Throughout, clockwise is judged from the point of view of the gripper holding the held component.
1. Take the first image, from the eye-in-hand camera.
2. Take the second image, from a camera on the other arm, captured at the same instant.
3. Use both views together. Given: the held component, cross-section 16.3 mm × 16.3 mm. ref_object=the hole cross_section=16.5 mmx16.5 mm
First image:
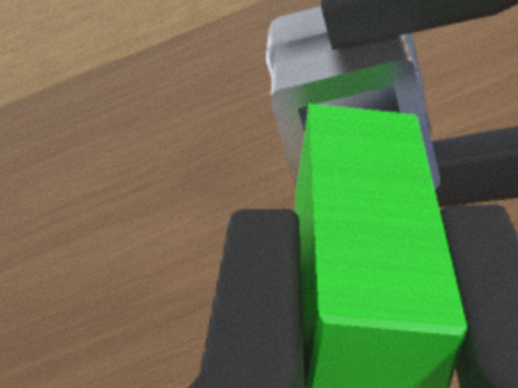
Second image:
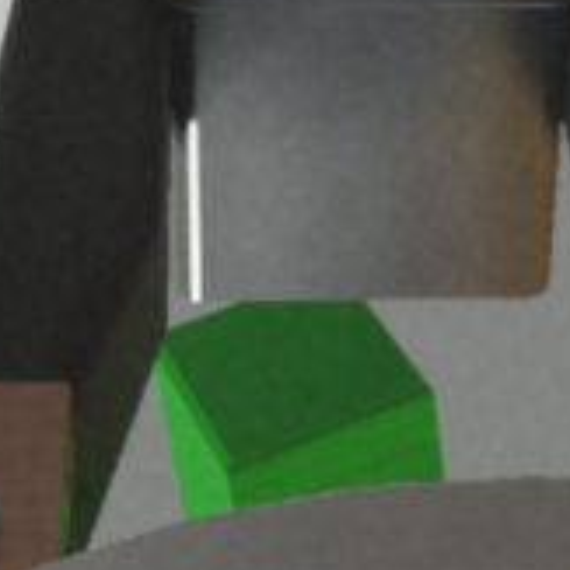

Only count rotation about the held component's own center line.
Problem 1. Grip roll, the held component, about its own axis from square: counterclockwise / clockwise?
Clockwise

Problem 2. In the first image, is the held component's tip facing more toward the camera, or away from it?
Away
